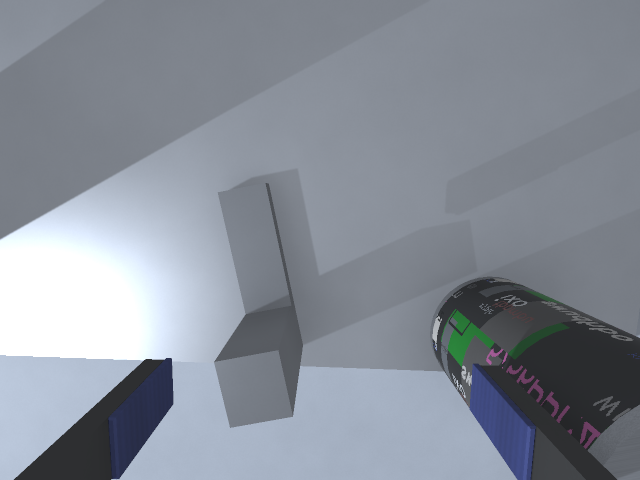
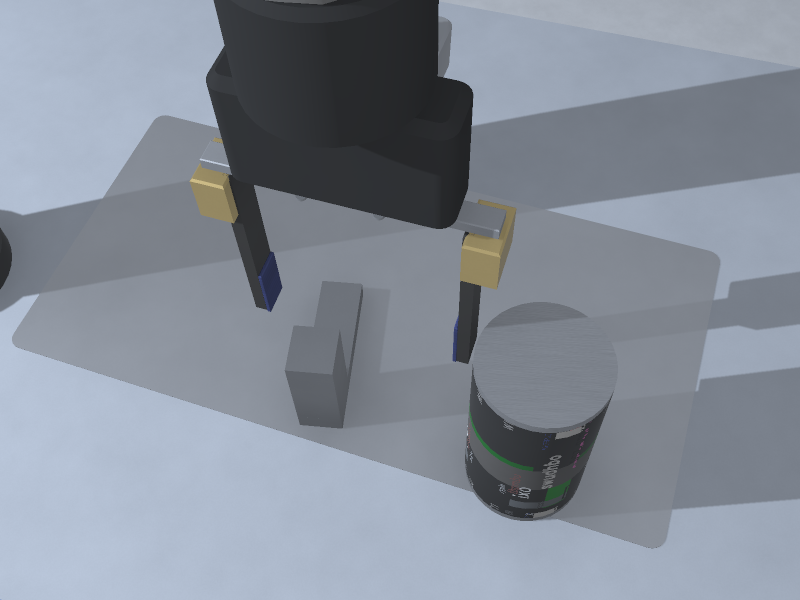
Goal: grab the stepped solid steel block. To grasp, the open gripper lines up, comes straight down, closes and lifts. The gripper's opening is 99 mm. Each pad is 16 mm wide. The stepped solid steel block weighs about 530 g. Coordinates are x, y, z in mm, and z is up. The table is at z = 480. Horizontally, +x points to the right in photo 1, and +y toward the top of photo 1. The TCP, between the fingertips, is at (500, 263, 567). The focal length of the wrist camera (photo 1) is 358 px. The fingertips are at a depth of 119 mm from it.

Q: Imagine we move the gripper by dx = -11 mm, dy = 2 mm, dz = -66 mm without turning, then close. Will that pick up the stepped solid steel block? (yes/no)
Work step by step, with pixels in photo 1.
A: Open fingertips: (206, 311) and (398, 314)
Their height above the table: 21 mm
Way in: clear.
The fingers overlap it by 47 mm from their tips.
Width at the pads: 27 mm
Once gripped, the pads press on it about 10° from head-on.
Weight: about 530 g
Center of mass: (264, 318), 3 mm horizontally from the middle of where it's gripped
The pads can hold that.
Answer: yes
